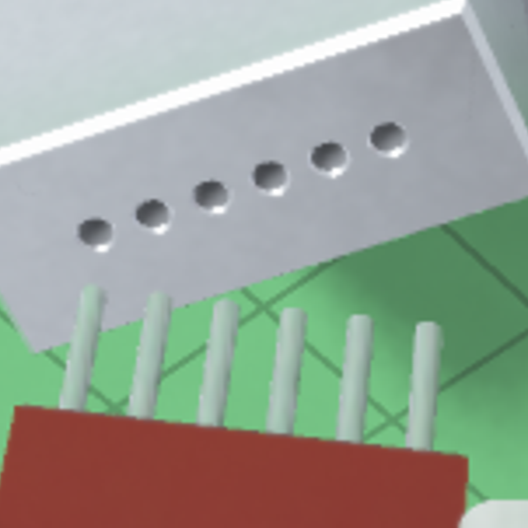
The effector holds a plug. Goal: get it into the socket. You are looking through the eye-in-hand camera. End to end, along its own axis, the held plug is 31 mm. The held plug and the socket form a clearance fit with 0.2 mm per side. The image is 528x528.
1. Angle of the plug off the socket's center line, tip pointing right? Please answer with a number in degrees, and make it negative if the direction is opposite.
8
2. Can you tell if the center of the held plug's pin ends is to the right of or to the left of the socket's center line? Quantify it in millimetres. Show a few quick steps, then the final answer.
Tip at (260, 311), socket at (240, 188)
Gap along the axis ≈ 7.4 mm
Pushed straight in, it lands at (257, 180)
Its miss has a component of 17.2 px right
Scale that way ≈ 24.93 px/mm
Offset = 17.2 / 24.93 = 0.7 mm
Answer: 0.7 mm right
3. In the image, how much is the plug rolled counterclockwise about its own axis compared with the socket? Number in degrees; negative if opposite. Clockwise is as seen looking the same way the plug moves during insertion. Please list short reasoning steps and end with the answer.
Across its tip, its midline runs from (85, 292) to (438, 330)
Matched to the socket, that would run from (101, 335) to (427, 286)
So it's rolled about 23° clockwise
Answer: -23
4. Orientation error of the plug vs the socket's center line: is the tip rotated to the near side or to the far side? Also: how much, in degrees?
11 deg to the near side
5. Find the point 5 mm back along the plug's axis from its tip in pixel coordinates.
(244, 427)
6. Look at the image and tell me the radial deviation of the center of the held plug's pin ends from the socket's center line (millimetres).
0.8
